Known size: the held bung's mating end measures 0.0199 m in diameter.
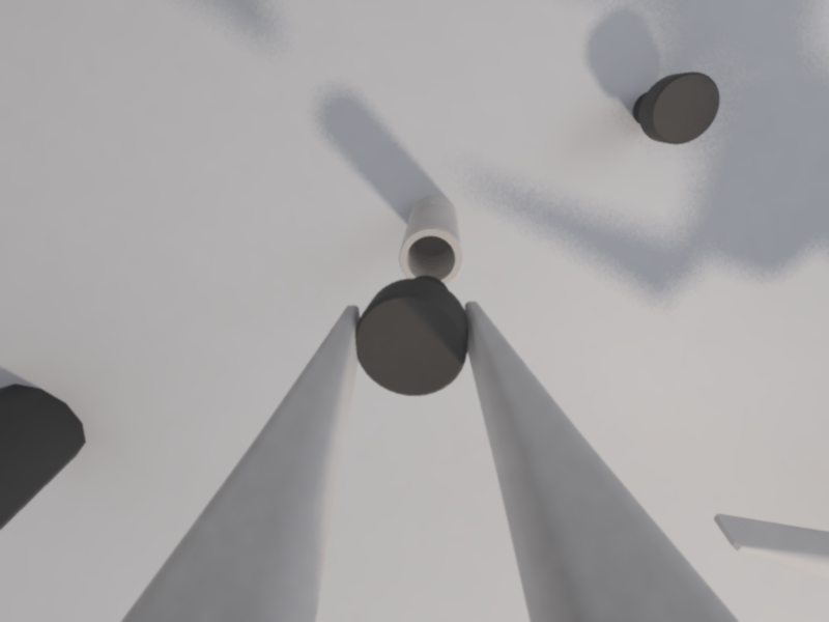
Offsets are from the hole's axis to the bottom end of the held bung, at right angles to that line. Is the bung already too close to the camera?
Yes

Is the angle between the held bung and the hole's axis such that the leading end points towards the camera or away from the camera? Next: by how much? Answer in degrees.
Away, 4°

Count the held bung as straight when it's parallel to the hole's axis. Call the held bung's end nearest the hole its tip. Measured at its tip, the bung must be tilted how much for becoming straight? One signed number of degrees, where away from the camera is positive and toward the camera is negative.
-4°

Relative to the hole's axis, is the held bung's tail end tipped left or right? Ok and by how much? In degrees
Left, 5°

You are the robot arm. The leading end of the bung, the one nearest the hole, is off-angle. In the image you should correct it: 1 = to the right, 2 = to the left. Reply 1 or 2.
2
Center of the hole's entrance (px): (430, 259)
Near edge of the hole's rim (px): (432, 235)
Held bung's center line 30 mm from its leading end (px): (412, 337)
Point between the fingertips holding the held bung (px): (412, 320)
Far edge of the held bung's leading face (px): (424, 321)
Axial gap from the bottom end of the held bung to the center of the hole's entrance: 47.0 mm
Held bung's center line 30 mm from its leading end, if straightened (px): (422, 346)
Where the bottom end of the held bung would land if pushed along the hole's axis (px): (429, 252)
